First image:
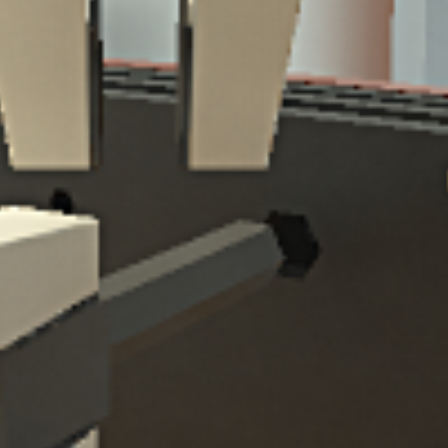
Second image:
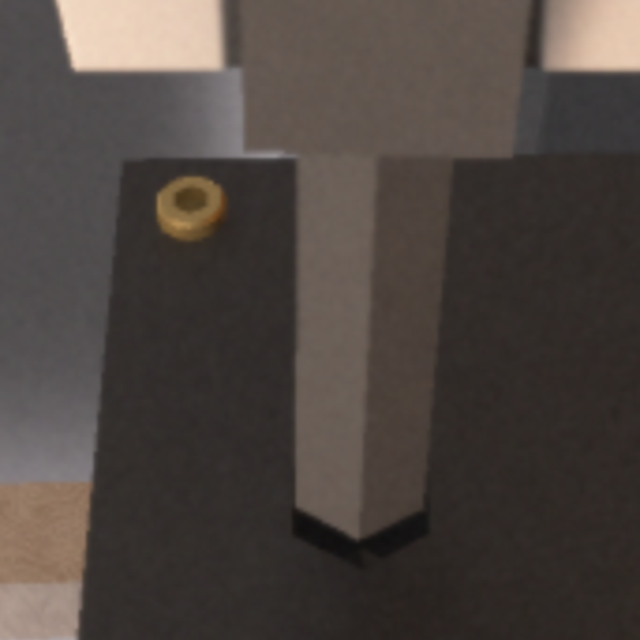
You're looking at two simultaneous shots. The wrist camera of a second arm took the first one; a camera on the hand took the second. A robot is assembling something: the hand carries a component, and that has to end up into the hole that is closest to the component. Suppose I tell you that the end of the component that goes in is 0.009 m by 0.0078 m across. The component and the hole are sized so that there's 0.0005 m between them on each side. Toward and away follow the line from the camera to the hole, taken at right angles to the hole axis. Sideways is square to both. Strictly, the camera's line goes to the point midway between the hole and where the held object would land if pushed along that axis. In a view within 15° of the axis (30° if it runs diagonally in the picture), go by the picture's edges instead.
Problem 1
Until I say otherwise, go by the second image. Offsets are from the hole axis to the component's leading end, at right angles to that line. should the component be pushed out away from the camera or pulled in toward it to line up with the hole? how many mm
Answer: pushed out away from the camera, 1.8 mm
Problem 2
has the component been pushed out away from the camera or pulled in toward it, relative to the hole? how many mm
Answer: pulled in toward the camera, 1.8 mm
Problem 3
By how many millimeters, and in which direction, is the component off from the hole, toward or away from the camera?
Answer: 1.8 mm toward the camera
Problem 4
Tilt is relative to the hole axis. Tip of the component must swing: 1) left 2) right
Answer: 2
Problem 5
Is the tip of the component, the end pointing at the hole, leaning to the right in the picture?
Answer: No
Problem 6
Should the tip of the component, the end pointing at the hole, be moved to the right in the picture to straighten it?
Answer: Yes
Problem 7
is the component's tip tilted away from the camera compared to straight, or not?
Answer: yes
